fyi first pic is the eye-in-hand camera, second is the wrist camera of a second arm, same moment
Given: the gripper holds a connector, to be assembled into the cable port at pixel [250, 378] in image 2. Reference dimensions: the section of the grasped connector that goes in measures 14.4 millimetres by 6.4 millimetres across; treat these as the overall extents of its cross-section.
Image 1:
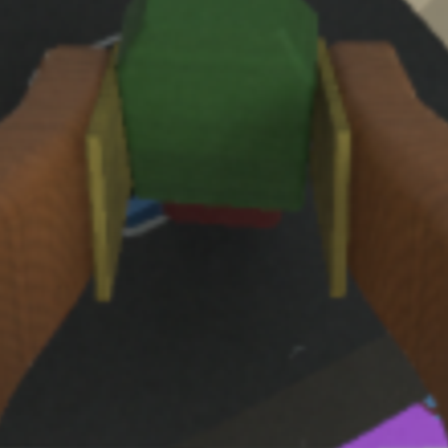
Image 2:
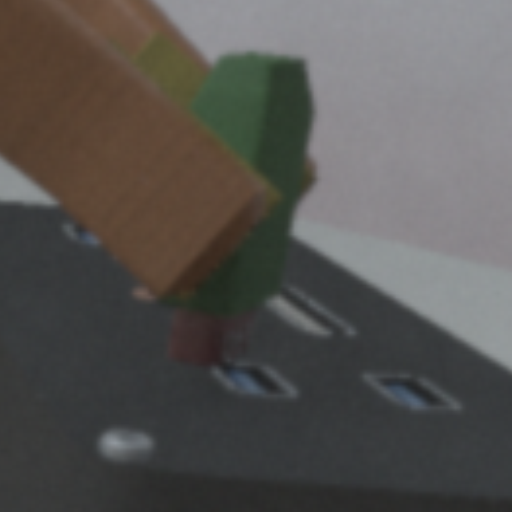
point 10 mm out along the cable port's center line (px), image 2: (265, 301)
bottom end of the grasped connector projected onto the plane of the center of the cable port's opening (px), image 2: (202, 382)
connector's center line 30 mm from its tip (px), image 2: (253, 108)
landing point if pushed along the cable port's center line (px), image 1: (223, 217)

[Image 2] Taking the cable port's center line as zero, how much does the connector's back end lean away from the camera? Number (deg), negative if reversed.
0.0
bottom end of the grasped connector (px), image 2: (207, 354)
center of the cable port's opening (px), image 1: (162, 188)
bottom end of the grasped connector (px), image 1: (222, 202)

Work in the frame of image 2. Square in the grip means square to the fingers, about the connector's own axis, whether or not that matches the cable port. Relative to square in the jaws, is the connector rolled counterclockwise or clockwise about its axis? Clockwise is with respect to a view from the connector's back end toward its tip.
clockwise

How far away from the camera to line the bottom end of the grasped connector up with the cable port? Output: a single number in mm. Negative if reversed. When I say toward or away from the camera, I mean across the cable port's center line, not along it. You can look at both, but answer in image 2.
7

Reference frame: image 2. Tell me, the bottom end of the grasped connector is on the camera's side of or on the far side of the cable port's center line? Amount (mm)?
camera's side, 7 mm

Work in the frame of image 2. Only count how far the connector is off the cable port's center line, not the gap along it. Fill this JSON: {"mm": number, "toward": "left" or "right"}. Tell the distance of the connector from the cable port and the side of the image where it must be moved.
{"mm": 6, "toward": "right"}

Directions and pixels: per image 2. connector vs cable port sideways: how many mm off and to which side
6 mm, left
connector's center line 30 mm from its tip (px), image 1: (218, 42)

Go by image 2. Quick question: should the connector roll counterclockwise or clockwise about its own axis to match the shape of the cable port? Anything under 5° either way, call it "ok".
counterclockwise

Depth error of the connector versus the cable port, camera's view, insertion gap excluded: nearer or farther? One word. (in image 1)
nearer

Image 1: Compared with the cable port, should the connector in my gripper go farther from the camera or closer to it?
It should go farther from the camera.
